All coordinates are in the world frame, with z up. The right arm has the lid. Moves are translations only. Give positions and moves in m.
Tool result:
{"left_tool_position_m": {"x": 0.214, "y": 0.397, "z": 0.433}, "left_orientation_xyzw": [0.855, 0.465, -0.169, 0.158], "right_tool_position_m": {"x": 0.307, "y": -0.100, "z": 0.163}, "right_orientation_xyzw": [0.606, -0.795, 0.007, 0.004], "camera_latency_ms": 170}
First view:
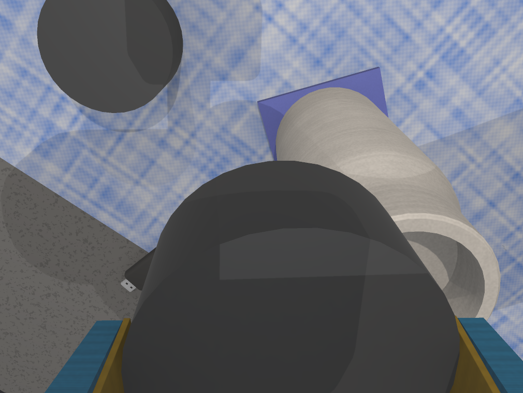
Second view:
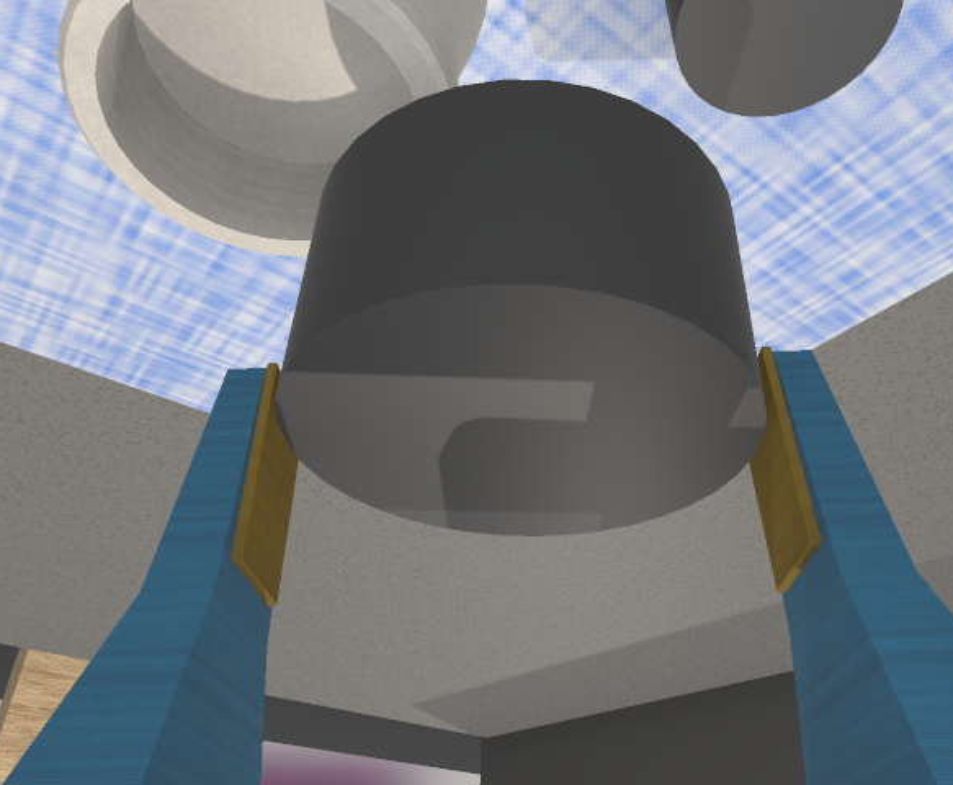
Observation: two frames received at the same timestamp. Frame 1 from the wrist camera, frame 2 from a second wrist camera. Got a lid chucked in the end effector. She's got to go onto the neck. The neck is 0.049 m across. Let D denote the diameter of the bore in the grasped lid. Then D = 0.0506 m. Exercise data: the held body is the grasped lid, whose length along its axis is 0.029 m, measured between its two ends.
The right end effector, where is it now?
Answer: {"x": 0.307, "y": -0.100, "z": 0.163}
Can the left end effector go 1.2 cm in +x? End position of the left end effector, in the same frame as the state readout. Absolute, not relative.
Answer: {"x": 0.226, "y": 0.397, "z": 0.433}
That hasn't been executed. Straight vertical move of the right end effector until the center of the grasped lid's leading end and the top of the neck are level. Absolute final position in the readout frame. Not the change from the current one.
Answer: {"x": 0.307, "y": -0.100, "z": 0.153}
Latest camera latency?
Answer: 170 ms
